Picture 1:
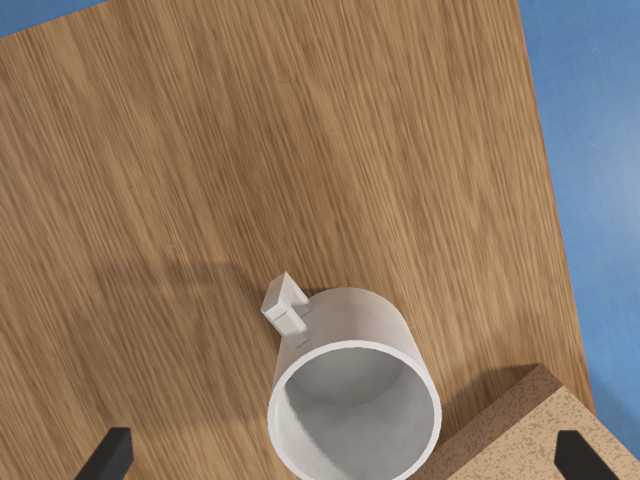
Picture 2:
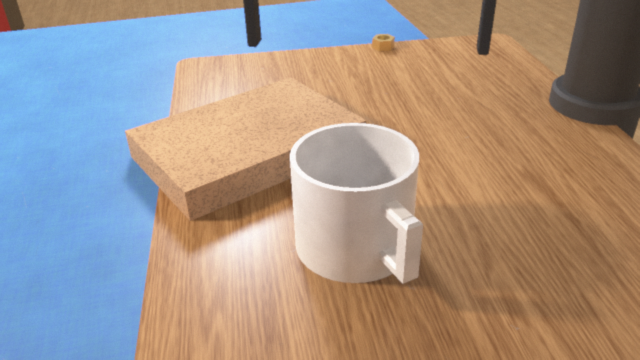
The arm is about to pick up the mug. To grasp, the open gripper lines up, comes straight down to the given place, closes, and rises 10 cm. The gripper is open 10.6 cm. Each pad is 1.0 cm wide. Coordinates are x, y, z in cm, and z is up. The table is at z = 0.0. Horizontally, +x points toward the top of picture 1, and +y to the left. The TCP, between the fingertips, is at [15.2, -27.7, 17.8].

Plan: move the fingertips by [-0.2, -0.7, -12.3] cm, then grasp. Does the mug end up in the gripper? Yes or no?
No

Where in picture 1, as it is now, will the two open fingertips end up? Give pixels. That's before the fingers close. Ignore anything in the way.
[243, 289] and [447, 290]

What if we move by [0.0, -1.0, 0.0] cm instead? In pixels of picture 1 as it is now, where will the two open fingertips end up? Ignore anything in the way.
[171, 442] and [591, 445]

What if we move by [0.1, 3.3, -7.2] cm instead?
[124, 322] and [385, 324]

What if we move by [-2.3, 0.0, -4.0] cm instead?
[186, 423] and [488, 425]

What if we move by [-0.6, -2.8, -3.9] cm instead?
[263, 382] and [576, 384]
